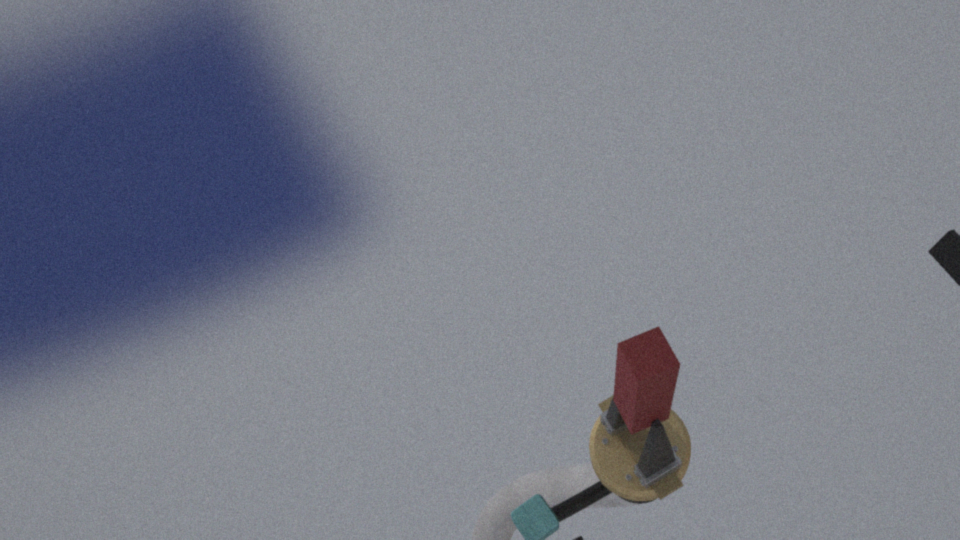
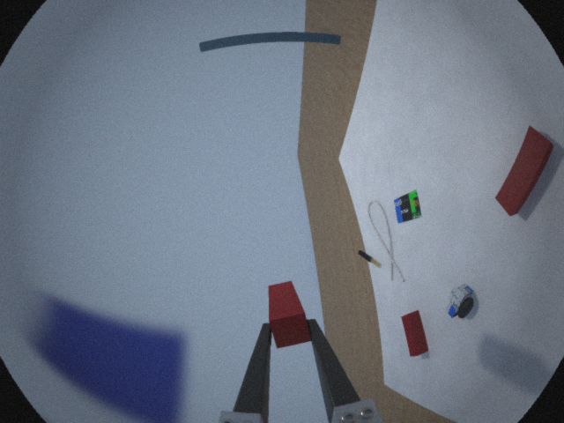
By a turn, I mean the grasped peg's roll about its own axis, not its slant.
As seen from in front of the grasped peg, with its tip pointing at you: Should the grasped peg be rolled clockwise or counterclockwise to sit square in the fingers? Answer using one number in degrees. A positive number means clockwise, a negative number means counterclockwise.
-7
